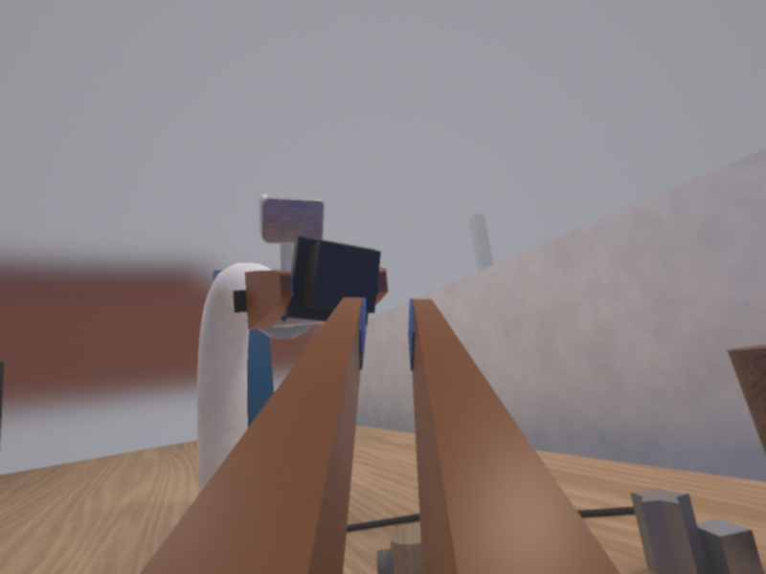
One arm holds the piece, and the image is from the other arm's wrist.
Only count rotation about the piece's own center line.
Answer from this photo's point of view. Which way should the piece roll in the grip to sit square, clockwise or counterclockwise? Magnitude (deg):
Counterclockwise, 11°
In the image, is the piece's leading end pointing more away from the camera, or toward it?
Toward
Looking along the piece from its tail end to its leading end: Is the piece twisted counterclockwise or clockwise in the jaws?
Counterclockwise
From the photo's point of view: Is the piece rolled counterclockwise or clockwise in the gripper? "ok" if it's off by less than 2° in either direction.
Clockwise
